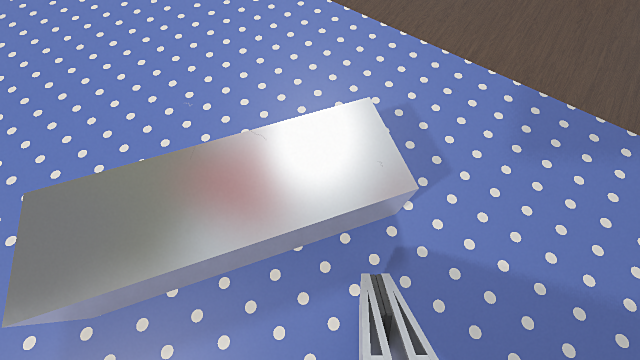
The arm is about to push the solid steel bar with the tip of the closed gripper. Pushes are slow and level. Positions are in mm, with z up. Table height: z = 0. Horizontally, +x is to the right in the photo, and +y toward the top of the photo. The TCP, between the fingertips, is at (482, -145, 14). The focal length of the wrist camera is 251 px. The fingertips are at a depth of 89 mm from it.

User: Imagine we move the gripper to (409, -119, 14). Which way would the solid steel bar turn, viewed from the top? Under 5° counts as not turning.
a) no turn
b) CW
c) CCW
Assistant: b

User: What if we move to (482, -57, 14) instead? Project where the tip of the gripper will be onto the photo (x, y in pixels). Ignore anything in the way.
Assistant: (358, 97)

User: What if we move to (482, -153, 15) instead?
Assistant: (376, 316)
